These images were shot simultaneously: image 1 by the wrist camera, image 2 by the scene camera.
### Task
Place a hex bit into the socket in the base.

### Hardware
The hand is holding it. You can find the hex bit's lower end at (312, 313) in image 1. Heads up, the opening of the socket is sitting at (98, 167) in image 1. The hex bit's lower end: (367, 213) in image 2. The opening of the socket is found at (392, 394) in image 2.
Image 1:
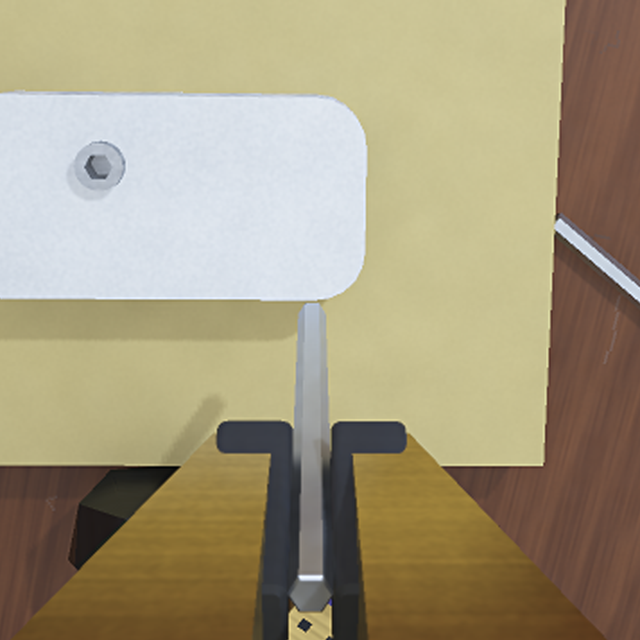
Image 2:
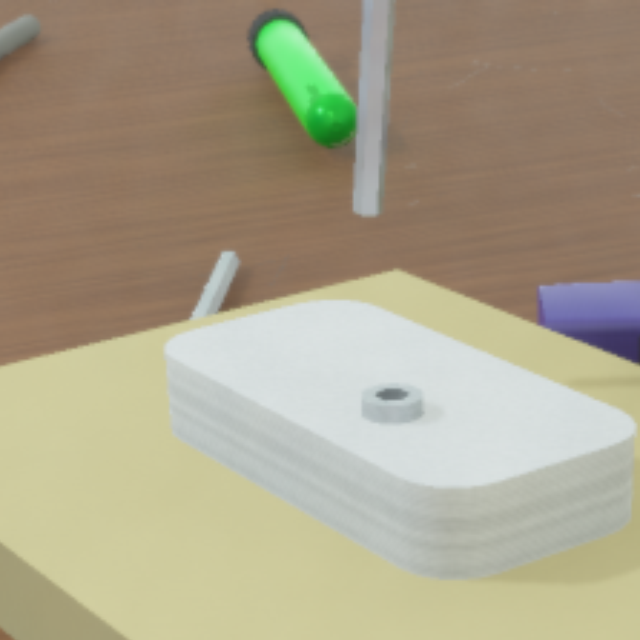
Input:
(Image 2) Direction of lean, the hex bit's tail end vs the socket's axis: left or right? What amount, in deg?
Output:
5° right
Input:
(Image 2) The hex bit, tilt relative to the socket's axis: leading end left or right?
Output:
Left
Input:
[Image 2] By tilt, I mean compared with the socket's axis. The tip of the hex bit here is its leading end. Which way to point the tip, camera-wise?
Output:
Away from the camera.
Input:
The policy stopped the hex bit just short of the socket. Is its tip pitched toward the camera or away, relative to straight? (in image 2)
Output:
Its tip is pitched toward the camera.
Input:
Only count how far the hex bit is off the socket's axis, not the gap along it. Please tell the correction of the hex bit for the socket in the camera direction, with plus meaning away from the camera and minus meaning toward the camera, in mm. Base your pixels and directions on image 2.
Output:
-34 mm
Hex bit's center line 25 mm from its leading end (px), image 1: (311, 398)
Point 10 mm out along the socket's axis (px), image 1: (81, 176)
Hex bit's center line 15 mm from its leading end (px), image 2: (374, 81)
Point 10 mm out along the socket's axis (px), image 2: (390, 302)
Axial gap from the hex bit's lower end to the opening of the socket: 10 mm
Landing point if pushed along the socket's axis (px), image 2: (369, 293)
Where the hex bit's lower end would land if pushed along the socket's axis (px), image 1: (312, 295)
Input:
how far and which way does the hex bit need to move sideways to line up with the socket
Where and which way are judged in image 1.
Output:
29 mm left
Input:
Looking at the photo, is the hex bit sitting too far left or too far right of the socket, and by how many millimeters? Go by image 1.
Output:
Too far right, 29 mm
